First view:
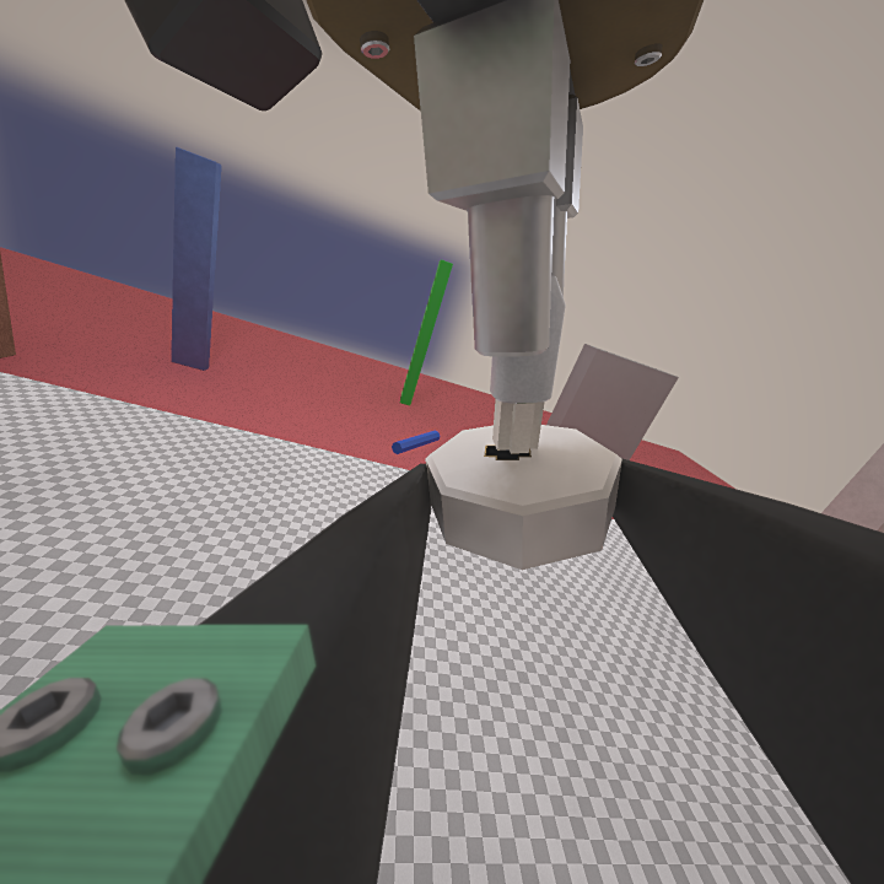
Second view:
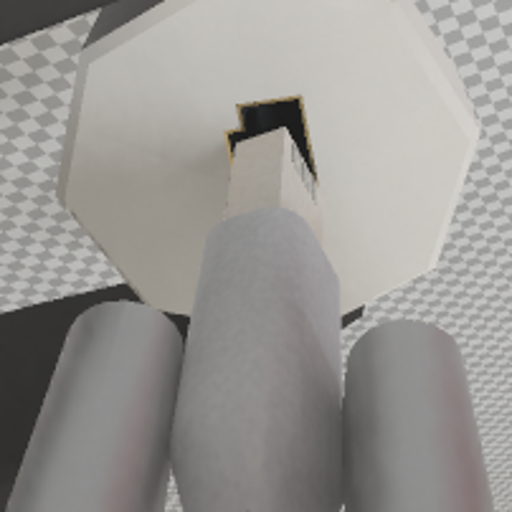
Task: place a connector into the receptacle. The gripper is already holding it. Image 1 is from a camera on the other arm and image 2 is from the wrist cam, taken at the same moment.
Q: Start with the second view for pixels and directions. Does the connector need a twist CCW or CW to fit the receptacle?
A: It needs a 14° twist CW.
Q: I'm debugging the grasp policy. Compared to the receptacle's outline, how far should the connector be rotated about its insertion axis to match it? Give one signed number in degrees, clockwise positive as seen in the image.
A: 14°
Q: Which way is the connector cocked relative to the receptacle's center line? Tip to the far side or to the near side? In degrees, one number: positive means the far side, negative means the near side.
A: -6
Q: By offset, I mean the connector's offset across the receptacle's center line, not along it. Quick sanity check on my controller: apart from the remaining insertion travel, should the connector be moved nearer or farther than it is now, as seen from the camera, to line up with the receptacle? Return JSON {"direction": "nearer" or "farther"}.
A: {"direction": "nearer"}
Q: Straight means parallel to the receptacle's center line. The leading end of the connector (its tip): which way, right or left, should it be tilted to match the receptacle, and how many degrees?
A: Left, 2°
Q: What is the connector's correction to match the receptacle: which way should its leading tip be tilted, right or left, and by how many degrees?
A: Left, 2 degrees
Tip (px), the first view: (514, 444)
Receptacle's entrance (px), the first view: (507, 450)
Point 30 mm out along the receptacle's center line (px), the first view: (506, 345)
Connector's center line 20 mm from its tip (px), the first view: (521, 377)
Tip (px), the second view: (280, 169)
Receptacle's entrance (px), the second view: (277, 146)
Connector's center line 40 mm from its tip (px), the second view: (254, 499)
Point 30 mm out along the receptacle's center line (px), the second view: (272, 329)
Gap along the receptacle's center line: 2.0 mm
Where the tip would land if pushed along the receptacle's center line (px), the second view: (280, 159)
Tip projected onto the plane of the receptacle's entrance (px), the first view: (514, 450)
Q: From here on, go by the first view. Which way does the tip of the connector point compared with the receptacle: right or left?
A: Left
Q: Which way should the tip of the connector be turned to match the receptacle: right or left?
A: Right
